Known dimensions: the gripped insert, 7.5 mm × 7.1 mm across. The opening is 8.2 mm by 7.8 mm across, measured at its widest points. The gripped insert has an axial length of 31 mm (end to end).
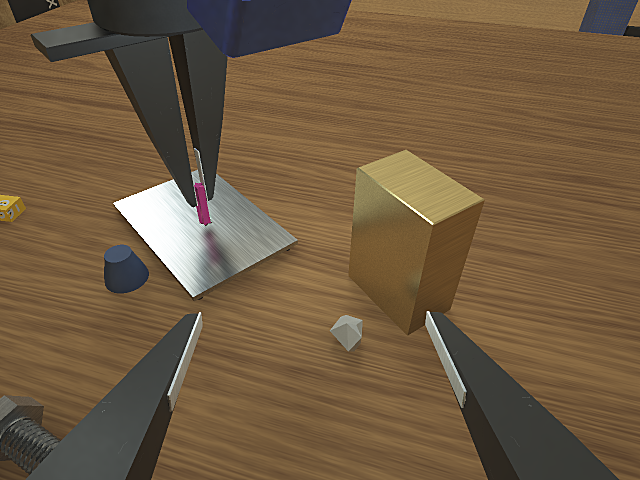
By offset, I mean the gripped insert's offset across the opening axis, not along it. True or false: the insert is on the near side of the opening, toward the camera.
True
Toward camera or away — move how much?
5 mm away from the camera.
